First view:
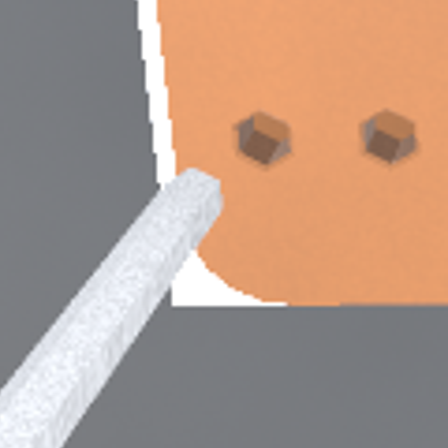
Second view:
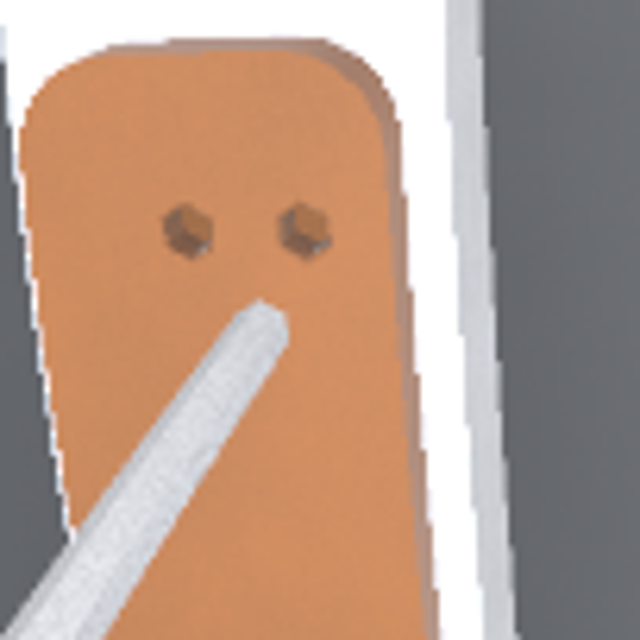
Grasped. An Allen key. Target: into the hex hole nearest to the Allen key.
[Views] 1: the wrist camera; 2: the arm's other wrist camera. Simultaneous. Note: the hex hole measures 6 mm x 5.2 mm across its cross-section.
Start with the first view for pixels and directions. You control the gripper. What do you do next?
Swing the Allen key's rear end 2° toward the bottom of the picture, pivoting on its tip. Move the Allen key 0.11 cm to the right and 0.32 cm toward the bottom of the picture. Then push it straight in.
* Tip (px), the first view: (195, 193)
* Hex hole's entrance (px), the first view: (263, 140)
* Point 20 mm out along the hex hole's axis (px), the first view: (210, 228)
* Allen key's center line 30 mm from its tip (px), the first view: (77, 355)
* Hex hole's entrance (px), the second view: (302, 232)
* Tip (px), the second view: (263, 326)
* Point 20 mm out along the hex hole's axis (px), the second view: (248, 293)
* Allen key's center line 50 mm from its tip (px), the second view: (70, 611)
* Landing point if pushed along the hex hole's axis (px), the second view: (315, 263)
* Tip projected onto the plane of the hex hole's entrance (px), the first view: (249, 111)
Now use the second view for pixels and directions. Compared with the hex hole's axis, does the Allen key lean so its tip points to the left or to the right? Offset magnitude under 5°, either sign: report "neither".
neither
